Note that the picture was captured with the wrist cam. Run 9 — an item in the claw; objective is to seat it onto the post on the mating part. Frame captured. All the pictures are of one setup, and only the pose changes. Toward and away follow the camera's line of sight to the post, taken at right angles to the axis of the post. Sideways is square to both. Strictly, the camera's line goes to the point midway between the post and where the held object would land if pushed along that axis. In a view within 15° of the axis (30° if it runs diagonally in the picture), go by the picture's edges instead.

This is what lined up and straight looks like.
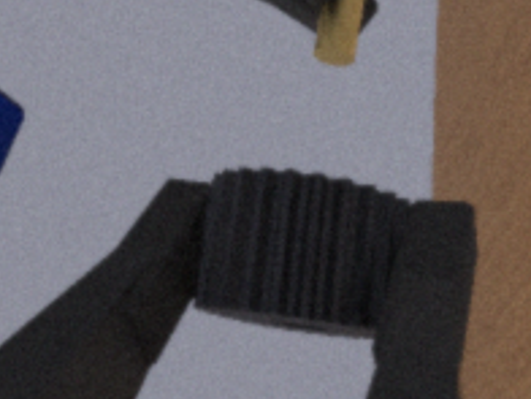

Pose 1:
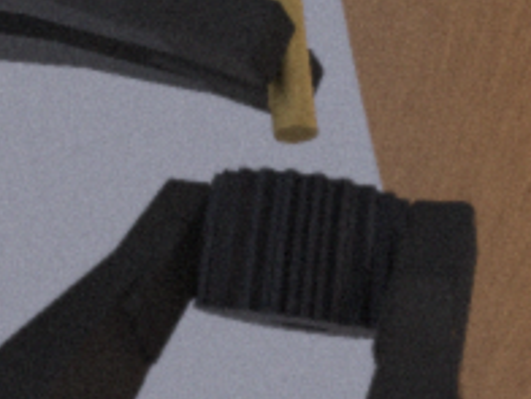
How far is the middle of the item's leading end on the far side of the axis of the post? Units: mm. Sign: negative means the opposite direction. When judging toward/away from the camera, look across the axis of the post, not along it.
4.3
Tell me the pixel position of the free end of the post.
[295, 134]
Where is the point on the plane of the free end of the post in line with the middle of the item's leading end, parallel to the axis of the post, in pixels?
[306, 144]

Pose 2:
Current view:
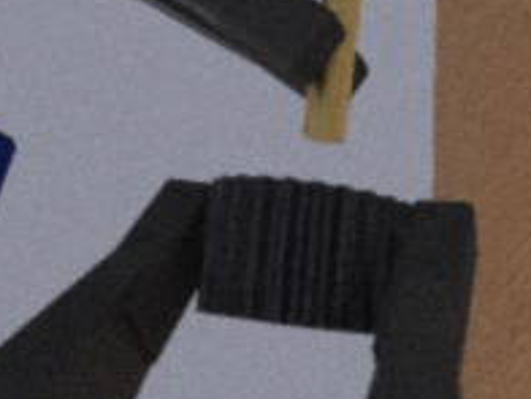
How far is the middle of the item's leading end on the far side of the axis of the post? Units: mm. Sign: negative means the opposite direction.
-1.0
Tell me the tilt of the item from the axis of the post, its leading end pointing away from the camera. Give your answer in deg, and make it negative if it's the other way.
-0.1
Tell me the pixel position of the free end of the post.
[323, 138]
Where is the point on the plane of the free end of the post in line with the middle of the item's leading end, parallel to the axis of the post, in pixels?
[320, 136]

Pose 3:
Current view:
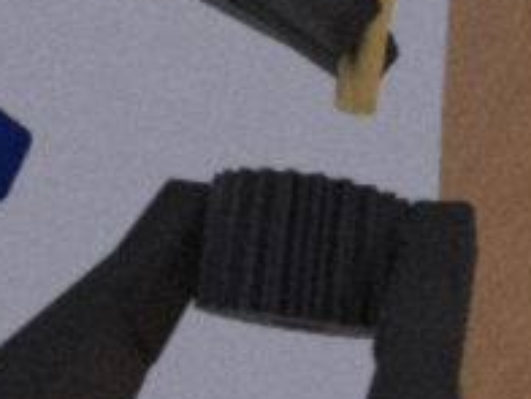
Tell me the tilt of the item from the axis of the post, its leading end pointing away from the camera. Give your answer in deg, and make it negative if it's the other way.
-0.8
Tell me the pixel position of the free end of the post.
[354, 107]
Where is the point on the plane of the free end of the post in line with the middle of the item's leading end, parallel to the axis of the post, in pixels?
[330, 103]

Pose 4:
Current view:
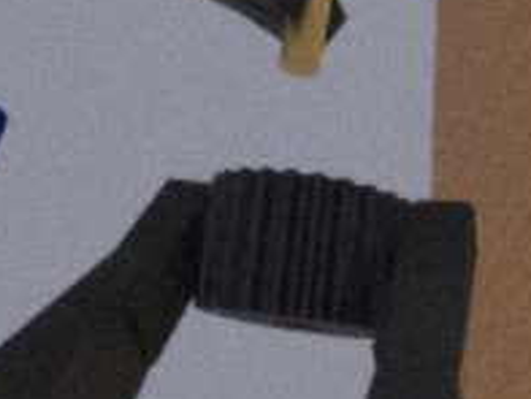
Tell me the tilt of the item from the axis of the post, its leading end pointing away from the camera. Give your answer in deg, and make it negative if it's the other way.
0.0
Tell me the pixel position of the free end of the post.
[298, 68]
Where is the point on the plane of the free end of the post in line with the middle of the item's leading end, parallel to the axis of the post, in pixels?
[331, 71]

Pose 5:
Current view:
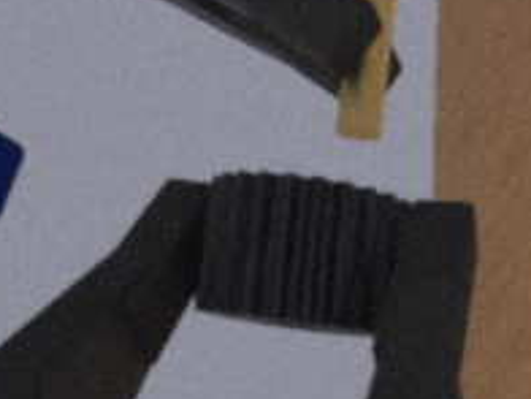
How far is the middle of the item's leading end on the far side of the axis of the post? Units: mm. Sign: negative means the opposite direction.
5.0
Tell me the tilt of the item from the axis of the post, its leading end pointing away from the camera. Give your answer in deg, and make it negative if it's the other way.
0.0
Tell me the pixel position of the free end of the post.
[358, 134]
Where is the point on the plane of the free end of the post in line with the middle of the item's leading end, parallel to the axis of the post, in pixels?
[321, 137]

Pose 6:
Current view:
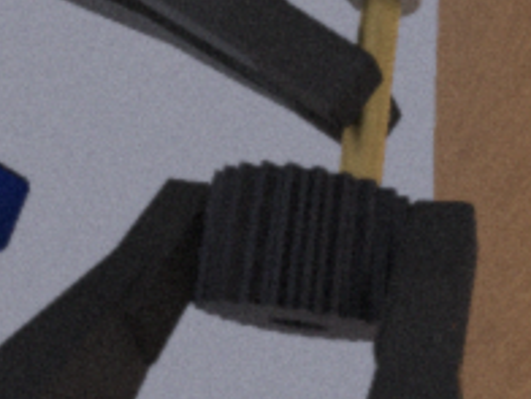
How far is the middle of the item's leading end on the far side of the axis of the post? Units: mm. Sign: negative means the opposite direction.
-1.3
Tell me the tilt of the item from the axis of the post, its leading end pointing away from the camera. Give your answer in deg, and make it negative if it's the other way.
3.2
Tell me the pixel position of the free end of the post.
[359, 181]
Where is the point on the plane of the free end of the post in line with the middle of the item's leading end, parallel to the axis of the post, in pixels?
[317, 172]

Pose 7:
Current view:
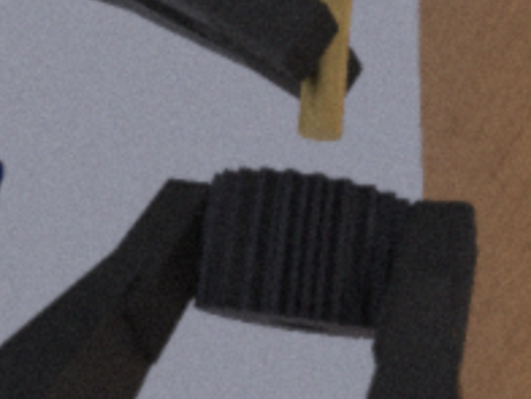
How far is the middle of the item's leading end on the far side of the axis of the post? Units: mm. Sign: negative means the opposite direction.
2.5
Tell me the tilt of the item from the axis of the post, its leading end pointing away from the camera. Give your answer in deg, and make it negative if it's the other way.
1.4
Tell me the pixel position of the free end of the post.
[319, 134]
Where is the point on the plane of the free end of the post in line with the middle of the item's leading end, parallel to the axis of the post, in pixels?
[318, 139]
